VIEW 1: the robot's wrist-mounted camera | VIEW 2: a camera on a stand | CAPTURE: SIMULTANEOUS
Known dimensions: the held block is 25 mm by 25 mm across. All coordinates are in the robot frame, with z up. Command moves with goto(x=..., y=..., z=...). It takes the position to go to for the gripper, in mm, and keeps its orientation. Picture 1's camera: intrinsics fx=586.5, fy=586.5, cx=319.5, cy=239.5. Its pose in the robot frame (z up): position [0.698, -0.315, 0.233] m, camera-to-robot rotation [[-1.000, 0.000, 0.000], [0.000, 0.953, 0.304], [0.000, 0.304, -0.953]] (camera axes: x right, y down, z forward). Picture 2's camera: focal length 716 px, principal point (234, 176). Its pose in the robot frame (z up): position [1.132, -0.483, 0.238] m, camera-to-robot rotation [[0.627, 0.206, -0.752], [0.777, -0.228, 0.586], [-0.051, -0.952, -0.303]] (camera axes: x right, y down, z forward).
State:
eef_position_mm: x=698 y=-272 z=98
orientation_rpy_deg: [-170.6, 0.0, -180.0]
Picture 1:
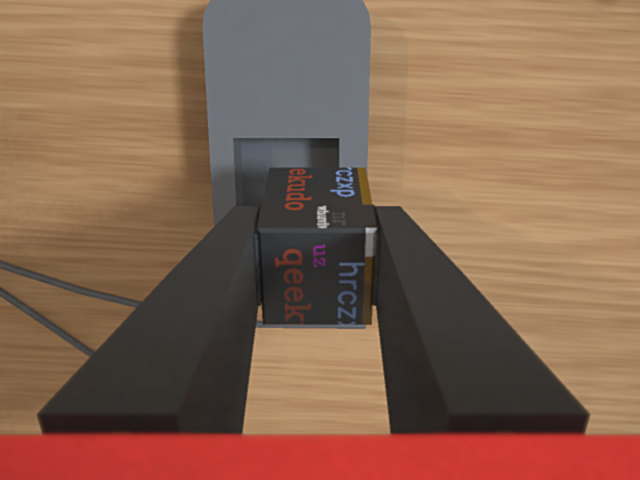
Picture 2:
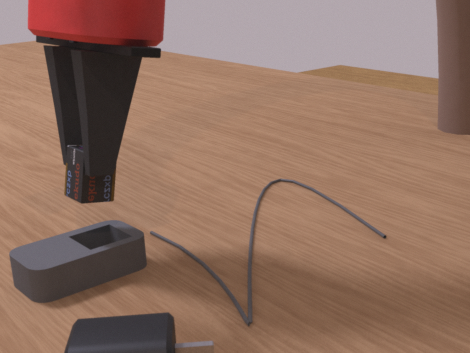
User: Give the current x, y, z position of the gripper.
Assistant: x=698 y=-272 z=98

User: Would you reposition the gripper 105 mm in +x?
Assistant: goto(x=803, y=-272, z=98)

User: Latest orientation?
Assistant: [-170.6, 0.0, -180.0]
